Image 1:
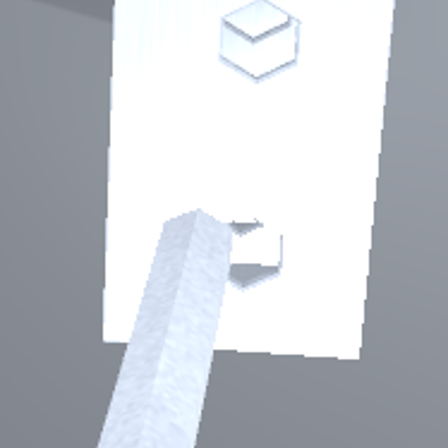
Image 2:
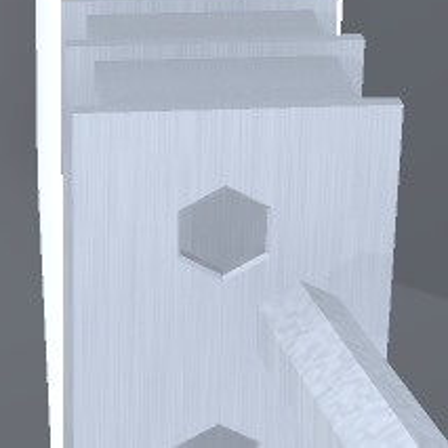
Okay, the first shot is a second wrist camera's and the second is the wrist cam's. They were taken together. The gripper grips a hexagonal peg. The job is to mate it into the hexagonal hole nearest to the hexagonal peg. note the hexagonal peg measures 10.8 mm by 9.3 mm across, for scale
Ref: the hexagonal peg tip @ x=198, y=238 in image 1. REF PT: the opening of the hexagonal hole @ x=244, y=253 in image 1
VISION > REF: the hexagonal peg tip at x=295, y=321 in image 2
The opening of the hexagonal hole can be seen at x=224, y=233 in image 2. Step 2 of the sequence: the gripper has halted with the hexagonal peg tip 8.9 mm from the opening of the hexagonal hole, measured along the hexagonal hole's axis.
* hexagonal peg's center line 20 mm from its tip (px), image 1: x=177, y=325
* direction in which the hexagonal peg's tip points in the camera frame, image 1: [0.21, -0.42, 0.88]
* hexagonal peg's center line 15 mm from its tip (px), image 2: x=340, y=388
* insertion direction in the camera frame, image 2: [-0.07, -0.29, 0.95]
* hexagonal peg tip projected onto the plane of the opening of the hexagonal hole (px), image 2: x=281, y=278
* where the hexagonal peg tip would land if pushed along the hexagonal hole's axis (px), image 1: x=199, y=211

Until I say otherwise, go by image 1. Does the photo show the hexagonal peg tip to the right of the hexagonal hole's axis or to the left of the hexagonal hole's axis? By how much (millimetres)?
6.4 mm left

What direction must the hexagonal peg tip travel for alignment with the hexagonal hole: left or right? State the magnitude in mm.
6.4 mm right

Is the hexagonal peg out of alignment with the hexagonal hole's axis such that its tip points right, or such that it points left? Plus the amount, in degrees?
7 deg right

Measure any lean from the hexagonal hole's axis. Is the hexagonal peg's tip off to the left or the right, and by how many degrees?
The right, 7°

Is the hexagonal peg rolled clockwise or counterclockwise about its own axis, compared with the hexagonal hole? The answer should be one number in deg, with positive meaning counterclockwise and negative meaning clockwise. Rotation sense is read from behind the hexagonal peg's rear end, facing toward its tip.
1

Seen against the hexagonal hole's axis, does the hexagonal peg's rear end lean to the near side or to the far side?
far side

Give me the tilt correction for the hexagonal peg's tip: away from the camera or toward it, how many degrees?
Away from the camera, 7°

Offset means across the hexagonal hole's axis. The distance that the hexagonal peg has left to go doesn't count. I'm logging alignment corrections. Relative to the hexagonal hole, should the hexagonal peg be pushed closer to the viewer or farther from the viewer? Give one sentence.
It should be pushed farther from the viewer.

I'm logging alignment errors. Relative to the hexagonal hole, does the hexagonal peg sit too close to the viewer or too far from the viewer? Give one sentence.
It sits too close to the viewer.
